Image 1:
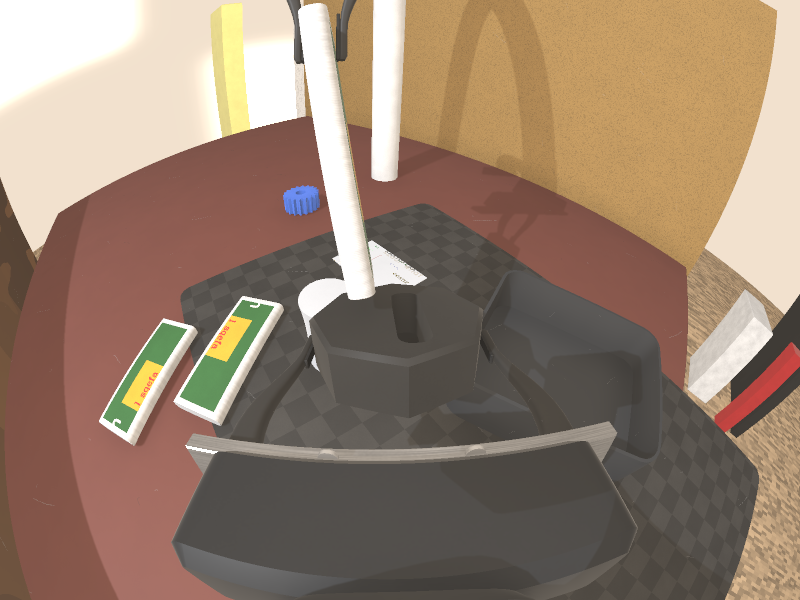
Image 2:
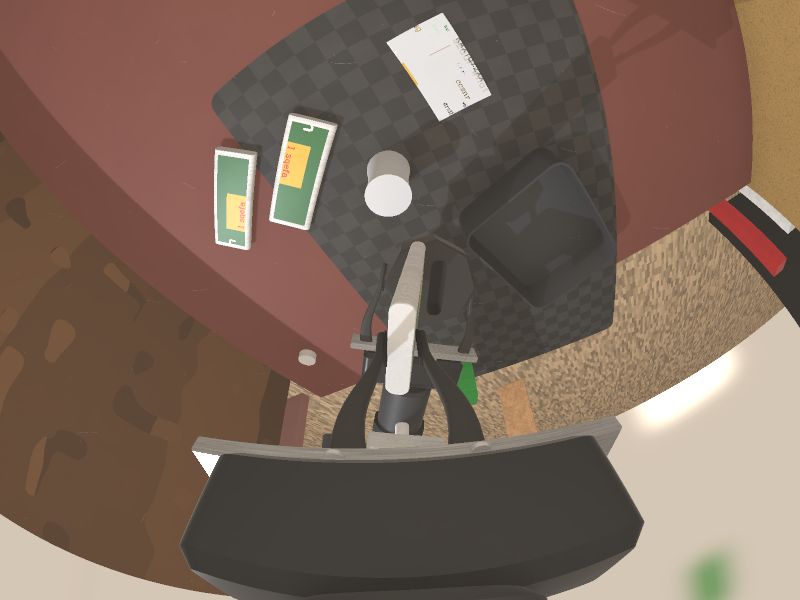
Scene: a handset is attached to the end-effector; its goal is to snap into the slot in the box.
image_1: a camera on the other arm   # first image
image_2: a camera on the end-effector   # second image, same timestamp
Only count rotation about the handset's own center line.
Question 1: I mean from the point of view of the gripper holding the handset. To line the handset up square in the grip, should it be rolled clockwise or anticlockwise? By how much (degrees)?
6 degrees anticlockwise
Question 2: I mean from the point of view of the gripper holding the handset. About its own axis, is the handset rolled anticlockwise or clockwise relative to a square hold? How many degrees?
6 degrees clockwise
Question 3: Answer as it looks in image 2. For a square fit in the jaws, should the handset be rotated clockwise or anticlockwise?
anticlockwise
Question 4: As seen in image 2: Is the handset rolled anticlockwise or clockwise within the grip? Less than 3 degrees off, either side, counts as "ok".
clockwise
